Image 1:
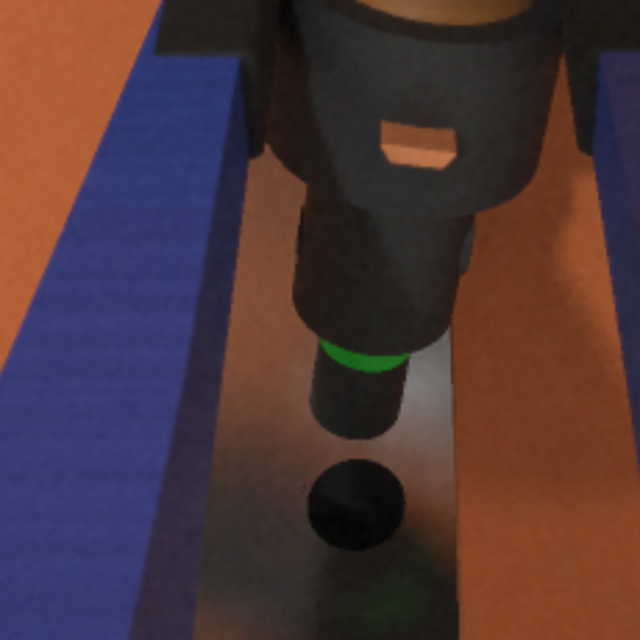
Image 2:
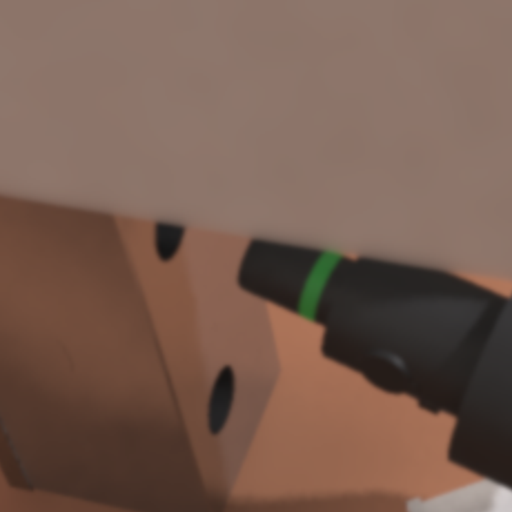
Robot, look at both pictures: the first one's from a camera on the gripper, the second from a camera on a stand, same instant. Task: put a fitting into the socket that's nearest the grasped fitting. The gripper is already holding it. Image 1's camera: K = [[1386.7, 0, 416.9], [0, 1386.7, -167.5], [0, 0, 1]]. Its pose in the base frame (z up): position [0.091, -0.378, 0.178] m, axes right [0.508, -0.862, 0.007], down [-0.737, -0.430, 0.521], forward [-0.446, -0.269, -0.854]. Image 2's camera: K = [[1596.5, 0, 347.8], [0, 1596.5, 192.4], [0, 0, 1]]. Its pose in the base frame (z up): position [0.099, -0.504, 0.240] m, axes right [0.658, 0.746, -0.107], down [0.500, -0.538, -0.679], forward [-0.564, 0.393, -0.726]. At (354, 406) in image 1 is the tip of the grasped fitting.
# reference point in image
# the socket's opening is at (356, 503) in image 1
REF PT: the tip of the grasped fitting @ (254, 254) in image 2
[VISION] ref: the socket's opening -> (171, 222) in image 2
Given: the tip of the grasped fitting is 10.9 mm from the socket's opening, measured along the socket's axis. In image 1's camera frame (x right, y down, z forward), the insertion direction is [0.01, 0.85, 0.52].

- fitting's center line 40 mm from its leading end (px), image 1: (411, 73)
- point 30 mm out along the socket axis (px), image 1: (345, 312)
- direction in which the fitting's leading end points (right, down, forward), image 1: [-0.15, 0.92, 0.35]
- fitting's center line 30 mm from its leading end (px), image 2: (466, 350)
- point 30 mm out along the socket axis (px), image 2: (394, 259)
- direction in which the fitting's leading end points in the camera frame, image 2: [-0.89, -0.39, 0.24]
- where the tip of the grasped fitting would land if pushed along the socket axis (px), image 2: (176, 241)
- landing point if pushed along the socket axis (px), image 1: (357, 471)
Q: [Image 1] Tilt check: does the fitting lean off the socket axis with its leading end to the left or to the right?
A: left
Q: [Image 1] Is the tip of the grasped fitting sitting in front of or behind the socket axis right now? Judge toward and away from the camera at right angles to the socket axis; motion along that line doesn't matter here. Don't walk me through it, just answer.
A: behind
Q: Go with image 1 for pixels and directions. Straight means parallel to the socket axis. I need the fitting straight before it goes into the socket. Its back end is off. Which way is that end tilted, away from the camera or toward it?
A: Away from the camera.
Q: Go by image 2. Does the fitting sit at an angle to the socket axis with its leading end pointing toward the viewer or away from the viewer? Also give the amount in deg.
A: toward, 3°
